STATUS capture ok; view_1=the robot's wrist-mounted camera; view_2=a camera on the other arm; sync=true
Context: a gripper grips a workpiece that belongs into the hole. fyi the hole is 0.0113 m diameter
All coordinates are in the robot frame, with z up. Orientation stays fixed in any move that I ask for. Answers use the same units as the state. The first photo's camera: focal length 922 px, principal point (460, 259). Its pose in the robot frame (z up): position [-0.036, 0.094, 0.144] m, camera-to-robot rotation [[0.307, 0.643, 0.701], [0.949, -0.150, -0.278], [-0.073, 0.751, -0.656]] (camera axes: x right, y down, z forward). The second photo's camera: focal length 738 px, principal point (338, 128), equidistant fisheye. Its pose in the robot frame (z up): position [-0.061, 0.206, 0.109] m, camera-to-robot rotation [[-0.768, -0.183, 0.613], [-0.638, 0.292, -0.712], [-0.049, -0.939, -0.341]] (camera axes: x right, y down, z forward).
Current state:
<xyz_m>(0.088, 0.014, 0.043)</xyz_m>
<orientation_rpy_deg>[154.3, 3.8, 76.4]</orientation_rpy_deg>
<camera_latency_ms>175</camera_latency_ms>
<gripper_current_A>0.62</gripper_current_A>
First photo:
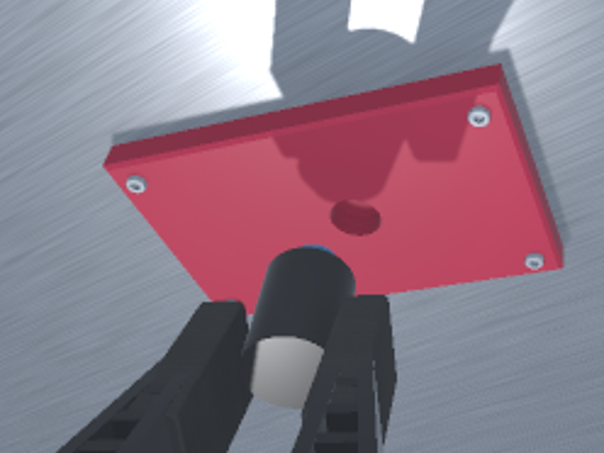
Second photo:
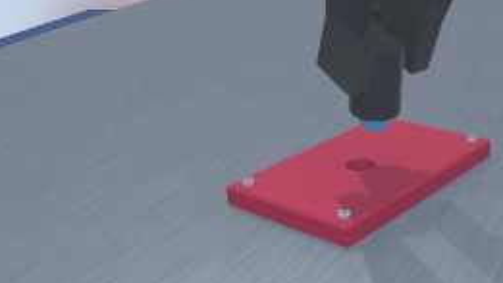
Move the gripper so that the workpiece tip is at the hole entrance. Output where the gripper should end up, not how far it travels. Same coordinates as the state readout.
(0.091, 0.020, 0.029)
